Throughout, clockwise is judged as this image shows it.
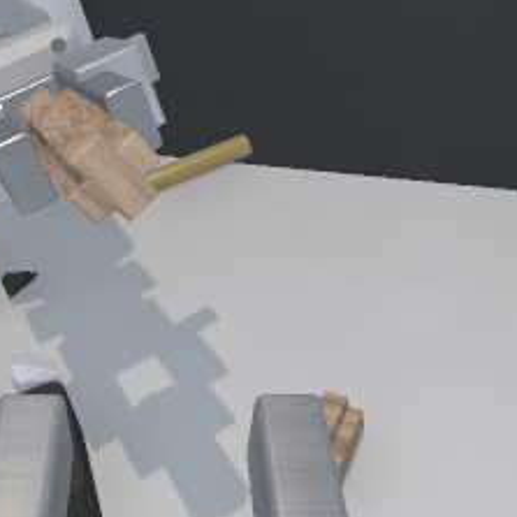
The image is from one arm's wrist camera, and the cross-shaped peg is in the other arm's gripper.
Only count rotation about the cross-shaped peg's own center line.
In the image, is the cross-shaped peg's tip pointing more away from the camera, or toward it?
toward
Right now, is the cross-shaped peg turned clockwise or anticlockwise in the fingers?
anticlockwise
